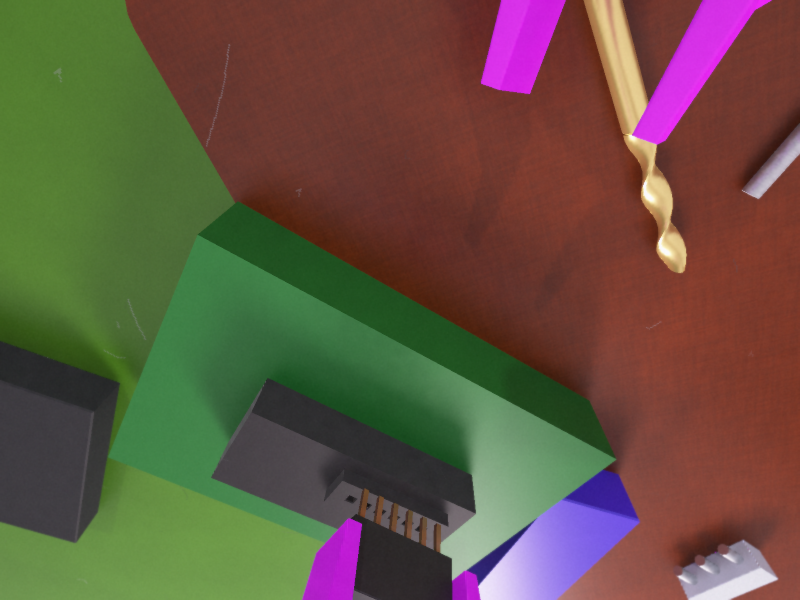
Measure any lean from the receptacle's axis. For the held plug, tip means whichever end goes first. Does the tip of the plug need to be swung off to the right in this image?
No.
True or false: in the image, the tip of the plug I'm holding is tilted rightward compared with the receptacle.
True
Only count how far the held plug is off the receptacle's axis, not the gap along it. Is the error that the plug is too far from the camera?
No
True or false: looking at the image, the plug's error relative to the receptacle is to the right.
True
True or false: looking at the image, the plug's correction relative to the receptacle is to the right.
False
